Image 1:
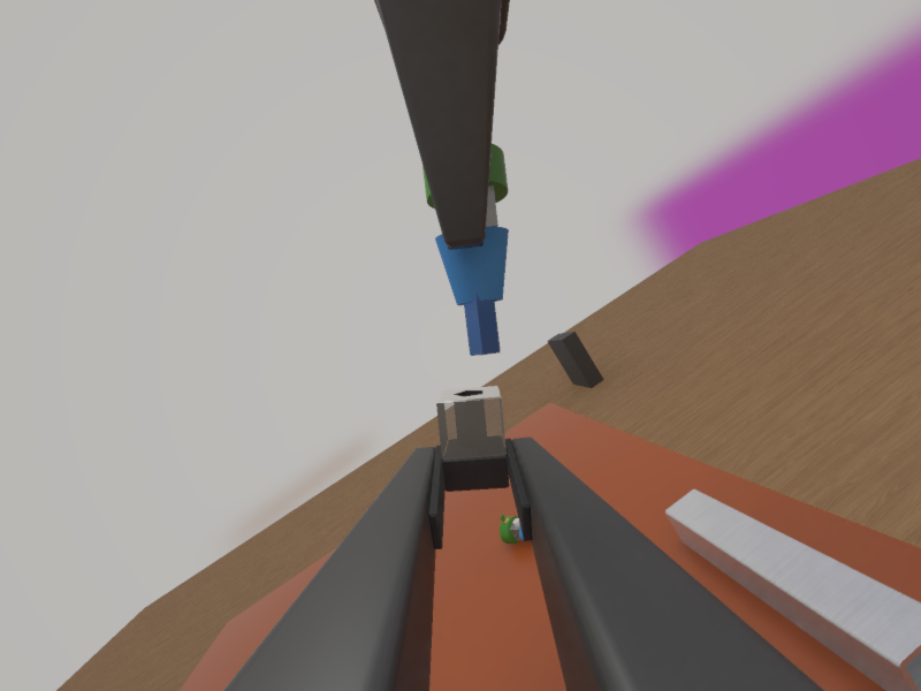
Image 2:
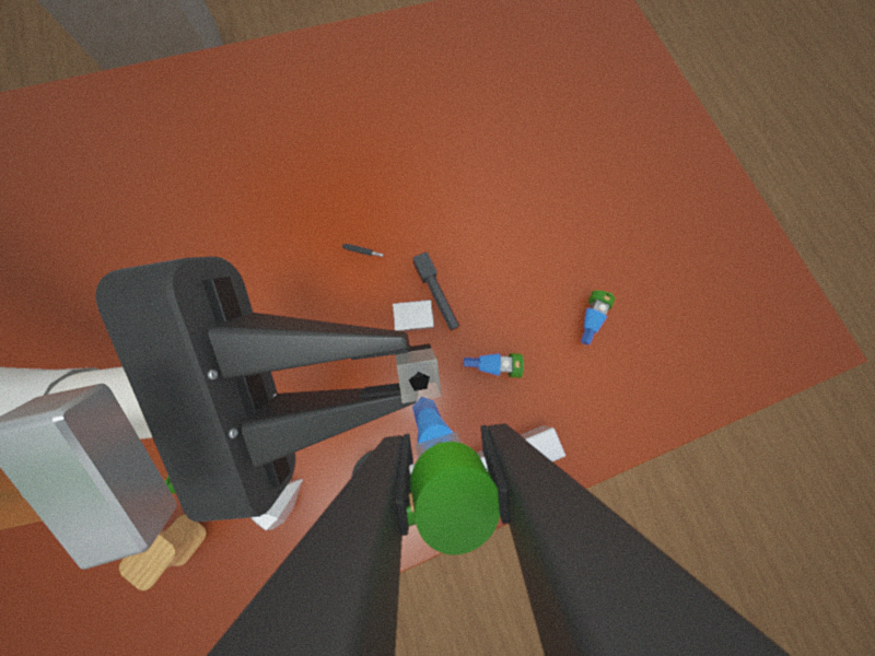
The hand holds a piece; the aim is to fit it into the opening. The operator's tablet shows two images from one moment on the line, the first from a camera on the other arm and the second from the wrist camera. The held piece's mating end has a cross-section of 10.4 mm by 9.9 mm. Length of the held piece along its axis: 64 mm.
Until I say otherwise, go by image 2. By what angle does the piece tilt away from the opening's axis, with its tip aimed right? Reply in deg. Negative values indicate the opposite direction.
-2.2
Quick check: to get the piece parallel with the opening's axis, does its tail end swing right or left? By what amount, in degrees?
left, 2.2 degrees
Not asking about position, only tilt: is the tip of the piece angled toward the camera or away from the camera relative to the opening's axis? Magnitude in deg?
away, 1.3 degrees
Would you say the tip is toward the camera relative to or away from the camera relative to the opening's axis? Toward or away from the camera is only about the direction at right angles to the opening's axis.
away
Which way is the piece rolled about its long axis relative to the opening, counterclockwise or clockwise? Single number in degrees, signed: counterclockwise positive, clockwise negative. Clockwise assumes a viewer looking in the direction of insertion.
+6.3
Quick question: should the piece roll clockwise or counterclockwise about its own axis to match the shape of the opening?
clockwise
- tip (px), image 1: (486, 353)
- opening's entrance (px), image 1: (469, 393)
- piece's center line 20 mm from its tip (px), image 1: (479, 294)
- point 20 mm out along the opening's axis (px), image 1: (463, 334)
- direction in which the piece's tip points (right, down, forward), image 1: [0.12, 0.99, 0.01]
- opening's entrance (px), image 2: (419, 381)
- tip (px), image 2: (423, 406)
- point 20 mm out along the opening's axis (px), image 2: (424, 399)
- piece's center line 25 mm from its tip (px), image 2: (433, 434)
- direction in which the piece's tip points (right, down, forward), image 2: [-0.19, -0.20, 0.96]
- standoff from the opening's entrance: 13 mm
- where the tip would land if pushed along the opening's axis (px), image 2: (420, 394)
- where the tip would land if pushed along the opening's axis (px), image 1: (489, 391)
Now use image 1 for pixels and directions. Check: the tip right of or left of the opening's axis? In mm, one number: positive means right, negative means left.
+7
